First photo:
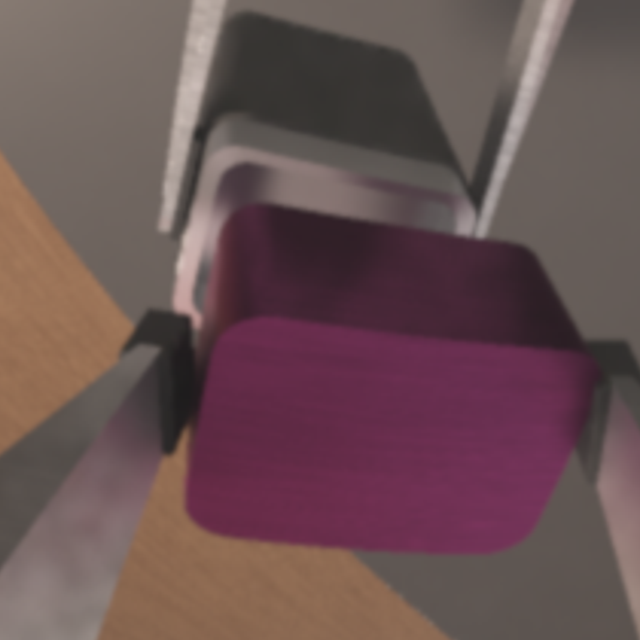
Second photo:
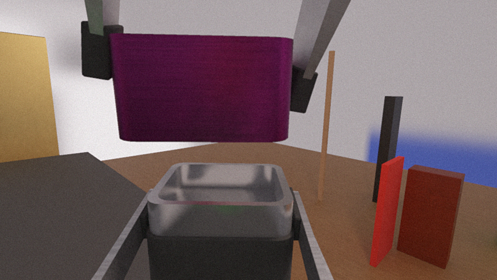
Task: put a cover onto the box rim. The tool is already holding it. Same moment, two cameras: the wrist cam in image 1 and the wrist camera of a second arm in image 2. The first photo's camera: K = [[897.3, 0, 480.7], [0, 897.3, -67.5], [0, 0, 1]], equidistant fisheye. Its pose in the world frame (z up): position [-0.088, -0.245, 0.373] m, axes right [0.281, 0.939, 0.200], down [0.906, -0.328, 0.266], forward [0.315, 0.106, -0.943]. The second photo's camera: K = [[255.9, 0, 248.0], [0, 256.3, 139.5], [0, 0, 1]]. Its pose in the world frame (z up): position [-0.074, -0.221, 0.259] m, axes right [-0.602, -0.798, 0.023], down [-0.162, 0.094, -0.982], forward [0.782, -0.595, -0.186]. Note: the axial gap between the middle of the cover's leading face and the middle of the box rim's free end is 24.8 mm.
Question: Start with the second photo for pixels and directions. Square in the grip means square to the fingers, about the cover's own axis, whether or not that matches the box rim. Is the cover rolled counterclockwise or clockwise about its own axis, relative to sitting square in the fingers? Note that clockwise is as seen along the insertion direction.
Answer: clockwise
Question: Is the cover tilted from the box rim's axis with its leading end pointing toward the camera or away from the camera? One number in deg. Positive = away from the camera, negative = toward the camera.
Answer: 0
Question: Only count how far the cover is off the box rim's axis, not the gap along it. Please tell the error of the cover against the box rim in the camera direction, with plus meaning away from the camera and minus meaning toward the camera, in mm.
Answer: -1.4 mm
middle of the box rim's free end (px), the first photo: (322, 265)
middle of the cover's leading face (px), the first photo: (364, 332)
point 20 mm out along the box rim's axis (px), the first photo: (329, 320)
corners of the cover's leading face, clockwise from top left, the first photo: (226, 192), (553, 246), (479, 437), (185, 403)
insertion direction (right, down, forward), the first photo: [-0.22, -0.20, 0.95]
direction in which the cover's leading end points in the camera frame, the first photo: [-0.23, -0.21, 0.95]
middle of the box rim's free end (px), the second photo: (224, 180)
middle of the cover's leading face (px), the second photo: (210, 127)
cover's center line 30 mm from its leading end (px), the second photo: (208, 53)
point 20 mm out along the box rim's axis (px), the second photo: (224, 137)
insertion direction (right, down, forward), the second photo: [-0.02, 0.97, 0.25]
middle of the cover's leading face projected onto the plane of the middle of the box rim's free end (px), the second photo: (210, 181)
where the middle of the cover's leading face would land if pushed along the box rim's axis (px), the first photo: (351, 263)
